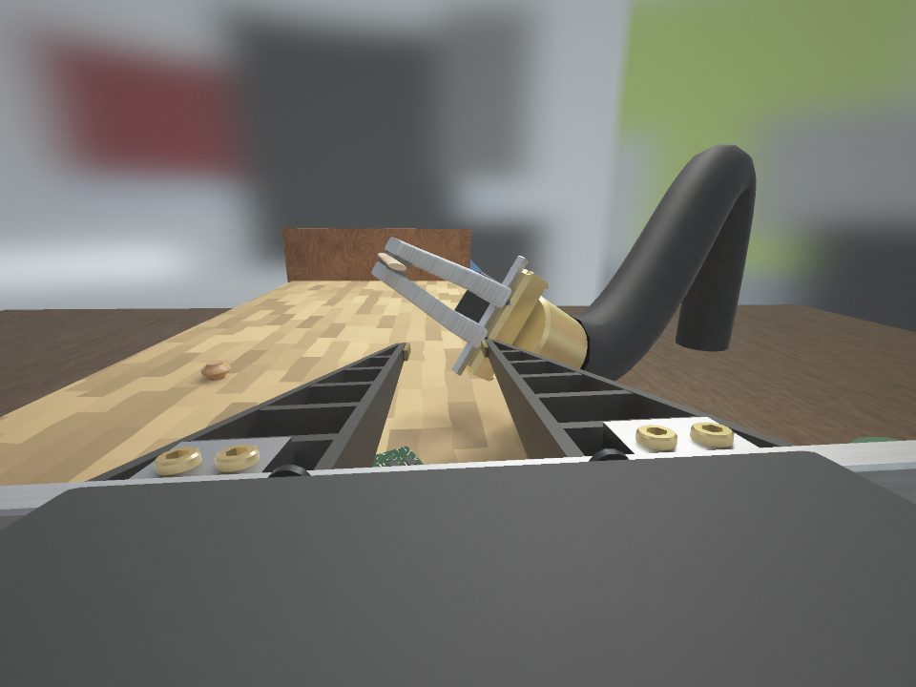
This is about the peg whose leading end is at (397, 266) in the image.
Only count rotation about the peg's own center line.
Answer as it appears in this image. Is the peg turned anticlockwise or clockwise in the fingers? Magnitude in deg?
Anticlockwise, 19°
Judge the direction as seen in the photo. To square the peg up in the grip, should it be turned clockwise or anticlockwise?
Clockwise
